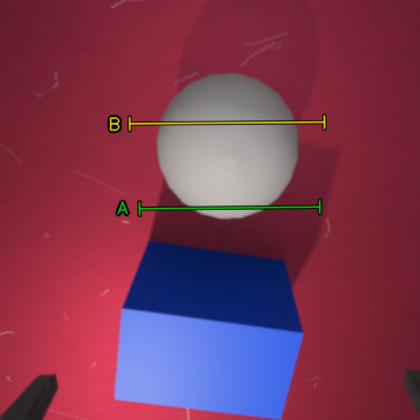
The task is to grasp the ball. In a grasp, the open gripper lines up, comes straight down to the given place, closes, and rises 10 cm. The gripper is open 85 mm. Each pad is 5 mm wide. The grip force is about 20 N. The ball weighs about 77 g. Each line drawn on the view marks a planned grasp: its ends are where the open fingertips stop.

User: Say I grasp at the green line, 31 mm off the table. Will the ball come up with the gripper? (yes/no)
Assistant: no
